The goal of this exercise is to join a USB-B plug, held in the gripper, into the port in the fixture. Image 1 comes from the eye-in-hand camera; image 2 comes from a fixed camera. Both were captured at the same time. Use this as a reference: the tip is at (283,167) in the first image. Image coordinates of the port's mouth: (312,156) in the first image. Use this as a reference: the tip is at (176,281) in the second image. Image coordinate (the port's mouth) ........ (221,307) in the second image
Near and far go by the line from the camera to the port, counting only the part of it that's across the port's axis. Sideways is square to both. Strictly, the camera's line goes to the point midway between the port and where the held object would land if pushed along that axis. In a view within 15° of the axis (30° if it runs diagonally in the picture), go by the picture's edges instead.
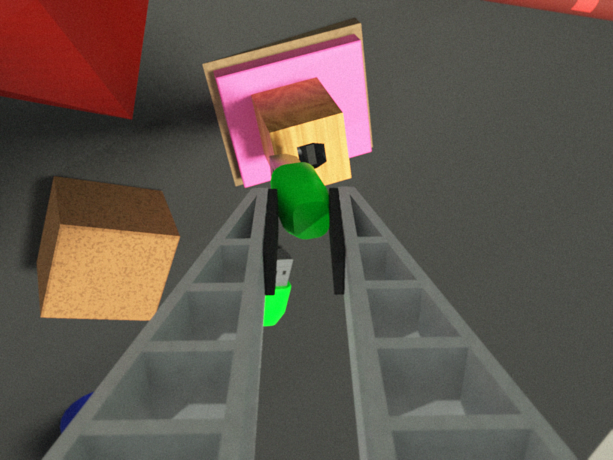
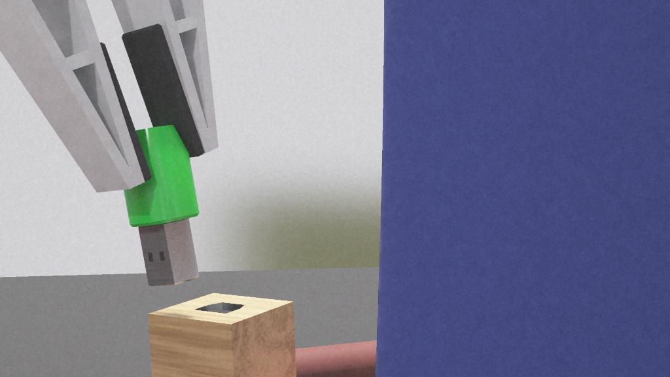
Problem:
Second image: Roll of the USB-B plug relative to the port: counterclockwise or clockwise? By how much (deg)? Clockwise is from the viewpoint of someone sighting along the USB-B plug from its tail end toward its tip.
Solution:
clockwise, 8°

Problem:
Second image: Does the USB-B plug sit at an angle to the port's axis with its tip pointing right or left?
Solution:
right

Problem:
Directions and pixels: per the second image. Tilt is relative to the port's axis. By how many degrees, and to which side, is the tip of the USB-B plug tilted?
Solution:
7° to the right

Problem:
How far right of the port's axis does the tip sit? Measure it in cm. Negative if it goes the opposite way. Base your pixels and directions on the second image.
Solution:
-0.87

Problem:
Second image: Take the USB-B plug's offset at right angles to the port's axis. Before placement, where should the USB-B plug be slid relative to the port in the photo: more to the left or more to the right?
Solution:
It should be slid more to the right.

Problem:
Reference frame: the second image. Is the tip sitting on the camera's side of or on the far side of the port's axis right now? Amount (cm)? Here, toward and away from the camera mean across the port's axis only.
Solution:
camera's side, 0.48 cm

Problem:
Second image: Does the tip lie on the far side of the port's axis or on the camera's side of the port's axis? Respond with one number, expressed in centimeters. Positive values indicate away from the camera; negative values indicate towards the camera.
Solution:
-0.48

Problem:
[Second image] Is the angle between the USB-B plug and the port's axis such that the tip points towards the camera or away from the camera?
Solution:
towards

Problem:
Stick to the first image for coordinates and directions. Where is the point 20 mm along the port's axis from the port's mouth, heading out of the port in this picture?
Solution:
(334,195)

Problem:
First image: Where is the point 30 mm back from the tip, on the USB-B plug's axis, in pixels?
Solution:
(311,220)

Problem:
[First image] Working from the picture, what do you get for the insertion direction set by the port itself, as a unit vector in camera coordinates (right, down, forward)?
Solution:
[-0.27, -0.58, 0.77]

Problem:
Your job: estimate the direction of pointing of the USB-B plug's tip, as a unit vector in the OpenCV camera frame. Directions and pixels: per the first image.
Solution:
[-0.23, -0.46, 0.86]

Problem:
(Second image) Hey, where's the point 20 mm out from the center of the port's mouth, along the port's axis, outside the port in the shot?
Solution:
(216,209)

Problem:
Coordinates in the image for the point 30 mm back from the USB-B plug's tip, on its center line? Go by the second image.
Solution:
(148,130)

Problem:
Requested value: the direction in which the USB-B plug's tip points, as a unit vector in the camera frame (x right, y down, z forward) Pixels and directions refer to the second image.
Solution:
[0.17, 0.98, 0.04]

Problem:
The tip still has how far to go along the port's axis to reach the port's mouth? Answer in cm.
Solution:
0.69 cm

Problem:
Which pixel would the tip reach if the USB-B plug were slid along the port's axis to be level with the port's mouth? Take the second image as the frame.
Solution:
(178,316)

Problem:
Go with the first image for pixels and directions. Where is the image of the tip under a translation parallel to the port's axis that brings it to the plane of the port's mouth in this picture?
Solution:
(277,155)
